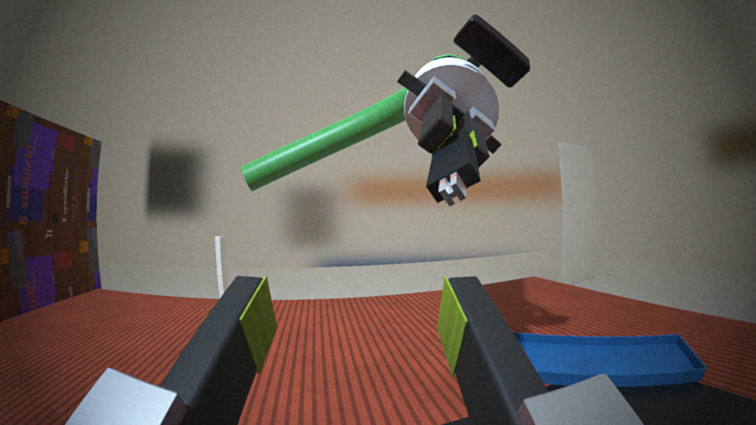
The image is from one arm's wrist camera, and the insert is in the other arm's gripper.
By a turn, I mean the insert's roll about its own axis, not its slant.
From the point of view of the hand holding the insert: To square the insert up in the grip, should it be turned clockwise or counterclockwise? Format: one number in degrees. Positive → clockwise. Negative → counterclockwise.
19
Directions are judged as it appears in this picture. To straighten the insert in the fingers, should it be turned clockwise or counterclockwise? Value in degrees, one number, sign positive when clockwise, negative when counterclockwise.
-19
